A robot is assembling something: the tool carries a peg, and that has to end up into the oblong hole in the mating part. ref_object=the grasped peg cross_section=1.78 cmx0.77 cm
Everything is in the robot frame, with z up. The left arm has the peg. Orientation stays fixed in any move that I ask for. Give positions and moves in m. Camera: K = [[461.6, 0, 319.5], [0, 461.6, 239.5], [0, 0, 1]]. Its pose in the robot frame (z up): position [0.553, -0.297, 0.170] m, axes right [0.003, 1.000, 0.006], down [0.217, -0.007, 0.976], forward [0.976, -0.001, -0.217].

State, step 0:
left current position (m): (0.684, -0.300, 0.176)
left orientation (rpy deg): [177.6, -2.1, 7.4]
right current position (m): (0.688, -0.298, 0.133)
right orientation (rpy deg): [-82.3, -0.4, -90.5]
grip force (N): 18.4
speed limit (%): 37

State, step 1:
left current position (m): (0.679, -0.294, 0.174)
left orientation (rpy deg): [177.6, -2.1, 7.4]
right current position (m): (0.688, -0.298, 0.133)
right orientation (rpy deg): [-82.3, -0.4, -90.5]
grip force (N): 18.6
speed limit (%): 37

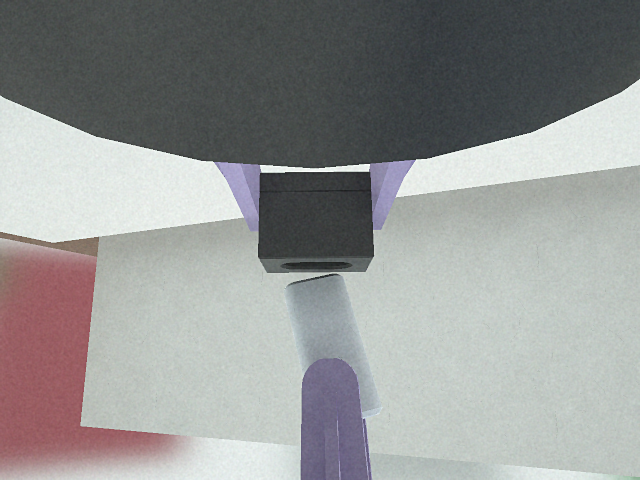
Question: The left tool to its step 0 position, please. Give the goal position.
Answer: (0.684, -0.300, 0.176)
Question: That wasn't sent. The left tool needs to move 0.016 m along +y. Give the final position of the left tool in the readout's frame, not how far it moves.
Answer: (0.679, -0.278, 0.174)
